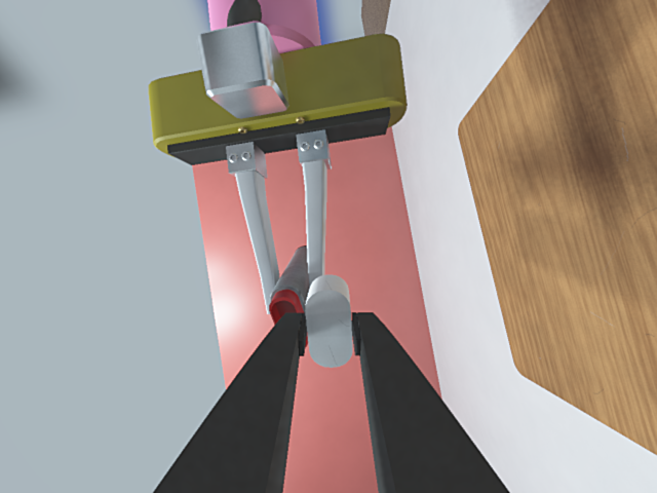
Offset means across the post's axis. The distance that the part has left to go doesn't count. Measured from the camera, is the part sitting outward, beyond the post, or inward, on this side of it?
Inward
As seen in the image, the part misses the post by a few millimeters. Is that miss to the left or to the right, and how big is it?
To the right, 19.1 mm
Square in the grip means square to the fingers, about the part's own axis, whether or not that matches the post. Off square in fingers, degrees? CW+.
-3°
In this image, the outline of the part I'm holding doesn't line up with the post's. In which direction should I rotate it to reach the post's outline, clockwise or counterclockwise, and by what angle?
Counterclockwise, 13°.
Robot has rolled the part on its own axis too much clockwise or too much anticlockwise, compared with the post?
clockwise
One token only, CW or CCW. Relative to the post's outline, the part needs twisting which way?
CCW
